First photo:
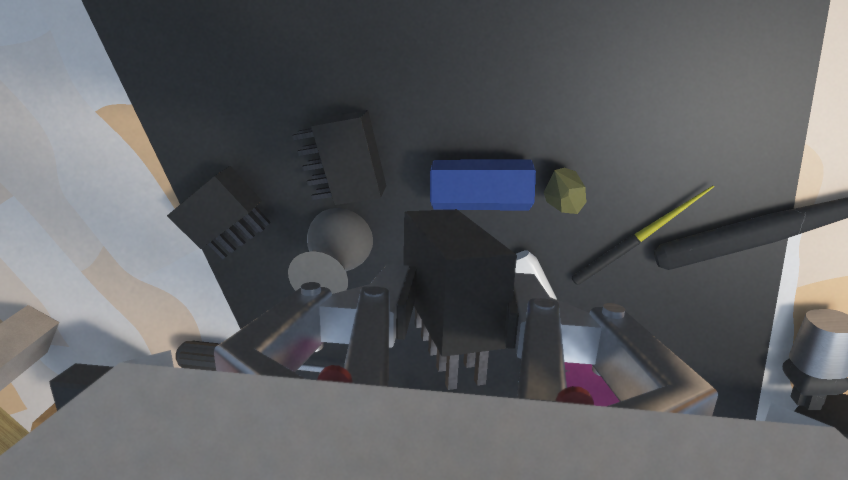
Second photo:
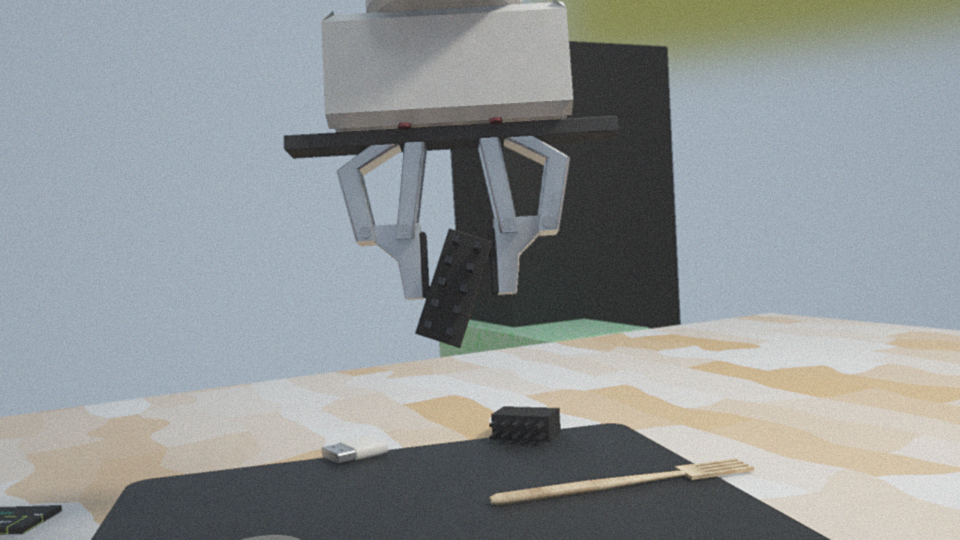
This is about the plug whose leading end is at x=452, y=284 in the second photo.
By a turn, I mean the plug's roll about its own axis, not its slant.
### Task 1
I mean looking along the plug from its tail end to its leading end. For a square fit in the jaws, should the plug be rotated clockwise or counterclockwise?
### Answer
clockwise
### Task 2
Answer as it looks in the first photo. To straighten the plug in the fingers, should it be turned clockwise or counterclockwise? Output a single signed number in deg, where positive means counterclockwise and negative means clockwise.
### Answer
-21
